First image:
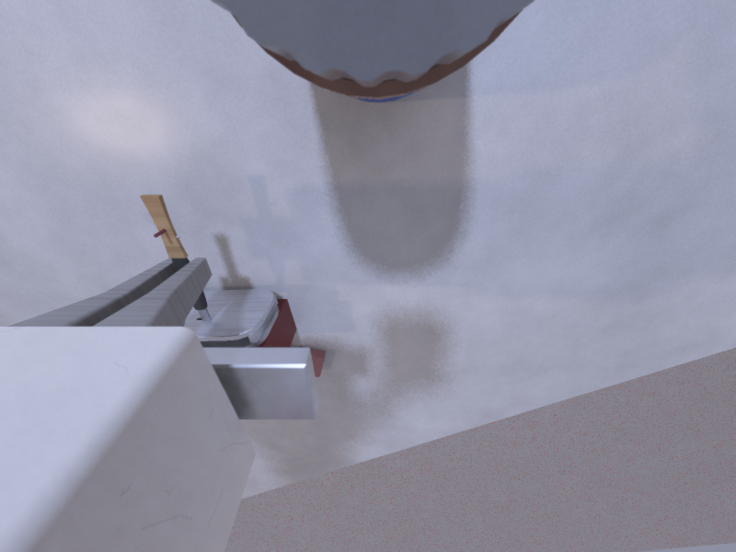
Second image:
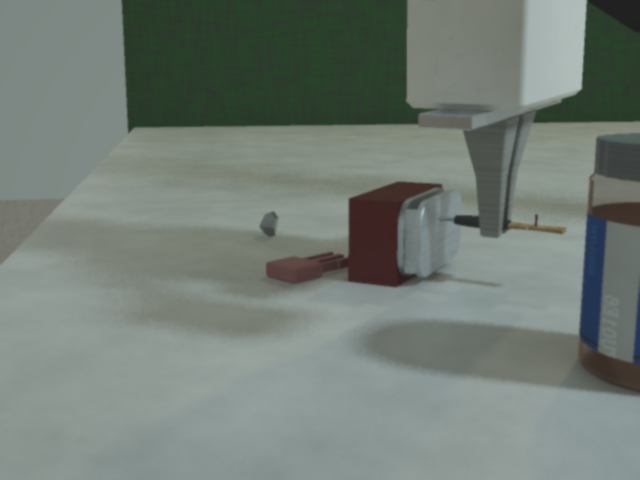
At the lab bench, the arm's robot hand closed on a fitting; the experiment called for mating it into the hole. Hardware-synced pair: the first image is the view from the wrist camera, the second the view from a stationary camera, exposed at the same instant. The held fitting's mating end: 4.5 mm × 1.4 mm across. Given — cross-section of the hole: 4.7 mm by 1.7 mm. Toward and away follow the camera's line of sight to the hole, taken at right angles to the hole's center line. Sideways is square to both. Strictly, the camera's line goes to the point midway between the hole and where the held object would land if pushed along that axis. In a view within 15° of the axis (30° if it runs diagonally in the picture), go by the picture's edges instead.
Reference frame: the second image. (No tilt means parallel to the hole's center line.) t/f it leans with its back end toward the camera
true
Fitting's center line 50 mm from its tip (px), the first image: (165, 227)
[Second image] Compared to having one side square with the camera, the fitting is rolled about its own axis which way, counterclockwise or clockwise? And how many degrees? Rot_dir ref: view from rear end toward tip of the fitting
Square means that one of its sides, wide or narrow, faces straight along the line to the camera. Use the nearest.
Can't tell exactly from this view: somewhere between 29.0° clockwise and 23.0° counterclockwise. A closer look or another angle would help.
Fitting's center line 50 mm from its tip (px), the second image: (537, 228)
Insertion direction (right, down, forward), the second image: [-0.90, -0.09, 0.43]
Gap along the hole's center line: 0.000 m
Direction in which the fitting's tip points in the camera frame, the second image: [-0.86, -0.11, 0.49]
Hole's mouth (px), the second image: (441, 219)
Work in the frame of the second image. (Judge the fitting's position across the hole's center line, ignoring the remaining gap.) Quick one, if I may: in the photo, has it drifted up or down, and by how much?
Up, 1 mm
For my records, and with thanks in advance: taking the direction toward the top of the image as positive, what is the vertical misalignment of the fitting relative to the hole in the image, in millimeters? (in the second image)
+1 mm
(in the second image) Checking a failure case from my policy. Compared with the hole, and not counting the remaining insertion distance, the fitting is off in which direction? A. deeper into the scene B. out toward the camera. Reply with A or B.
B
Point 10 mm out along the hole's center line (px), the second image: (460, 221)
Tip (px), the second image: (439, 217)
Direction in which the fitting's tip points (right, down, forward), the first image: [0.00, 0.84, 0.54]
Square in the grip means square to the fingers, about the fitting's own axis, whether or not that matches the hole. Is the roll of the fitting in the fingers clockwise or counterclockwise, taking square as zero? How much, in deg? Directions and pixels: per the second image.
Hard to tell from this view: probably between 26.0° clockwise and 7.0° counterclockwise. I'd look again from closer, or from another side.
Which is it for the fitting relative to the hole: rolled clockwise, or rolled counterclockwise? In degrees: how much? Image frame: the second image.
Can't tell exactly from this view: probably between 16.0° clockwise and 17.0° counterclockwise. I'd look again from closer, or from another side.
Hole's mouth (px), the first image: (201, 318)
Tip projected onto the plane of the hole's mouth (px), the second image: (439, 217)
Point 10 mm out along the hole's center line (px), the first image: (192, 303)
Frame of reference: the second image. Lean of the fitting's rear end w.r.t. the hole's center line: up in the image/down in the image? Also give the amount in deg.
Down, 1.3°
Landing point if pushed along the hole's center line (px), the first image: (207, 320)
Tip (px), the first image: (207, 320)
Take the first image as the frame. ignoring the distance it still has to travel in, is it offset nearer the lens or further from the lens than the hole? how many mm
nearer the lens, 4 mm
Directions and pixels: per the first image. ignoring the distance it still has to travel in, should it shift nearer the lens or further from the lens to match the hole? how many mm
further from the lens, 4 mm
